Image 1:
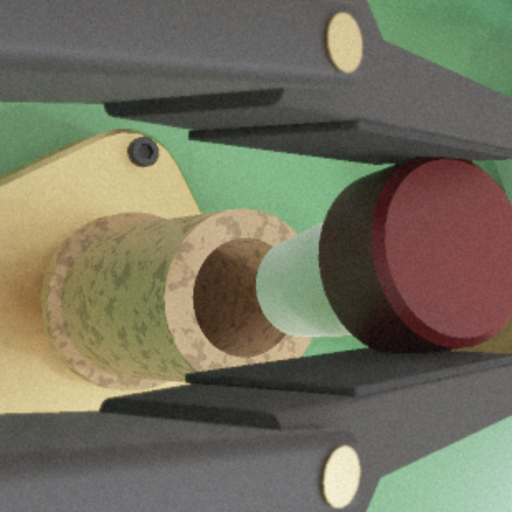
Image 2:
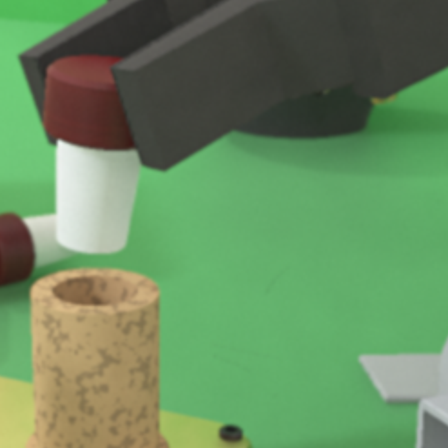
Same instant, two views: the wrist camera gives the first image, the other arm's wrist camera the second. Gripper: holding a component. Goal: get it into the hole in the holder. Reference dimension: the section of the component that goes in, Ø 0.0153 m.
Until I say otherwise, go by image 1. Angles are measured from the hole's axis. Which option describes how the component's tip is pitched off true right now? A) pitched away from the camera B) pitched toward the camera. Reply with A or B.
A
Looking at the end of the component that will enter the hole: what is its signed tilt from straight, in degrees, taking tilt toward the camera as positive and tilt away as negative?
-3°
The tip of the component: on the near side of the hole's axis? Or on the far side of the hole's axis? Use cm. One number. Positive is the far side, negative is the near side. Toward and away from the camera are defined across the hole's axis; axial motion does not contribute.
0.1
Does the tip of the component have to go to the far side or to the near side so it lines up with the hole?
near side
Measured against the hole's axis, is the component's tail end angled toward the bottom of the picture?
no
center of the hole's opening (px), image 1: (247, 297)
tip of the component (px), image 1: (300, 287)
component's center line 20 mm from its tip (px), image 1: (390, 264)
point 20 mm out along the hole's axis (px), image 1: (334, 294)
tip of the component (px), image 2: (91, 239)
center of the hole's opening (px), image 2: (94, 290)
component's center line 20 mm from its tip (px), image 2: (101, 137)
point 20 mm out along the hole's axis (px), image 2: (93, 188)
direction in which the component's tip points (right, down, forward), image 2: [-0.07, 0.95, 0.30]
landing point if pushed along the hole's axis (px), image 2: (91, 293)
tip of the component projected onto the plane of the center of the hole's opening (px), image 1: (256, 289)
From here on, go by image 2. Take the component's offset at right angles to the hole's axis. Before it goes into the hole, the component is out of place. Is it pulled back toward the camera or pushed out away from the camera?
Pulled back
